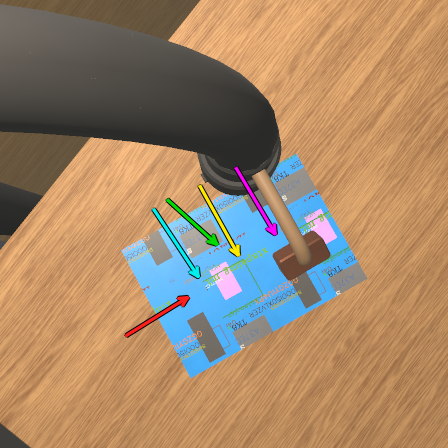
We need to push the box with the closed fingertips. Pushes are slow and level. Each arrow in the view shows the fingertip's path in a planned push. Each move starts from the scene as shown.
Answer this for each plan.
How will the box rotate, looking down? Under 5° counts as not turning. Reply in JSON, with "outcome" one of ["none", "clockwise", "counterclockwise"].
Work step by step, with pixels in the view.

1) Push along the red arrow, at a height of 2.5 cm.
Center of mass: (242, 263)
Path: (126, 335) to (187, 297)
The line of the push goes through the center of mass.
That leaves almost no lever to turn it.
Answer: {"outcome": "none"}

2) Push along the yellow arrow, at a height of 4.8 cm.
Center of mass: (242, 263)
Path: (200, 186) to (238, 254)
The line of the push goes through the center of mass.
That leaves almost no lever to turn it.
Answer: {"outcome": "none"}

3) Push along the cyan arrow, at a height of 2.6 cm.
Center of mass: (242, 263)
Path: (153, 209) to (198, 276)
Looking along the push, its line passes 5.1 cm right of the center of mass.
Pushing on the right turns it counterclockwise.
Answer: {"outcome": "counterclockwise"}
